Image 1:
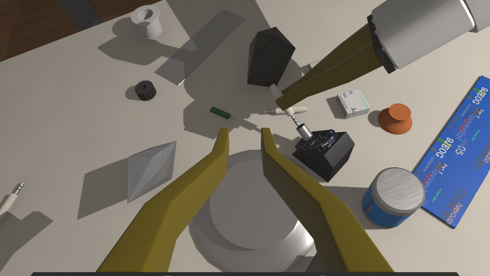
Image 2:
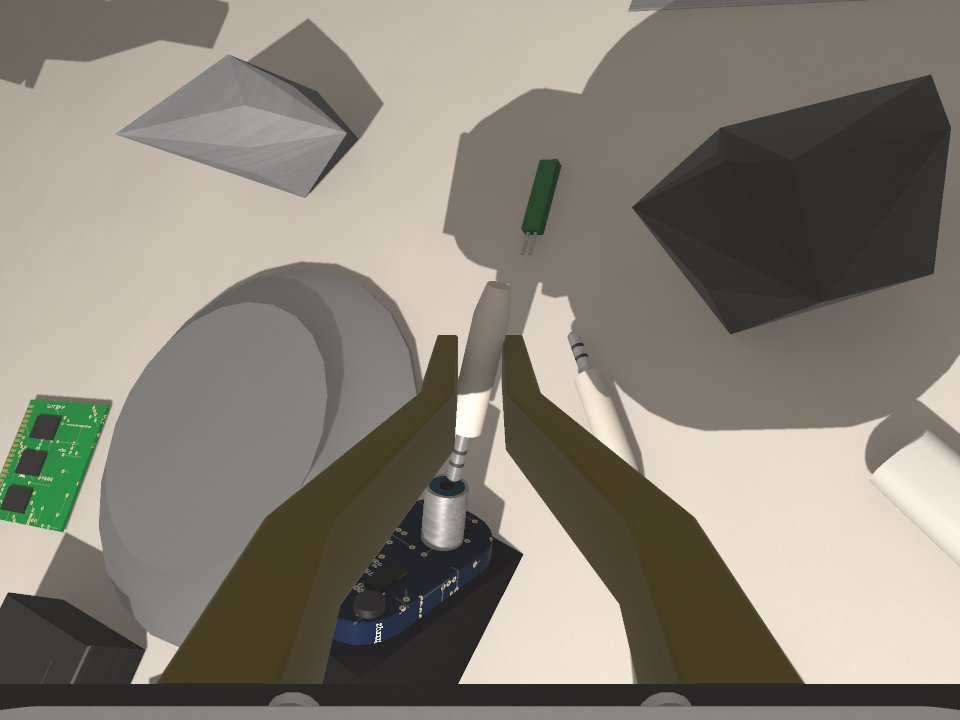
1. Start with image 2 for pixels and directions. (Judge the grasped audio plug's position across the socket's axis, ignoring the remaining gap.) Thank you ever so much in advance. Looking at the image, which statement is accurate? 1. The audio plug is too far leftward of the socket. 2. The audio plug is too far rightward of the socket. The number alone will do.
2

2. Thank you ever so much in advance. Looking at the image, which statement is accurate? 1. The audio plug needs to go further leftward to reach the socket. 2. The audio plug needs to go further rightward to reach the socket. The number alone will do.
1

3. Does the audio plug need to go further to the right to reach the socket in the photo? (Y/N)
N

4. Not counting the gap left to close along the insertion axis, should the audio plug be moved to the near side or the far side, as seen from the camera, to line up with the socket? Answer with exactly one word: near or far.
near

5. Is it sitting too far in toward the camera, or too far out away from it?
Too far out away from it

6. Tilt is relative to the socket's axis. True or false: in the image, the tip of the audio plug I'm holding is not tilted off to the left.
False

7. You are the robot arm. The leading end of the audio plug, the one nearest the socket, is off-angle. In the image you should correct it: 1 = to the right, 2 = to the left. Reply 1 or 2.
1
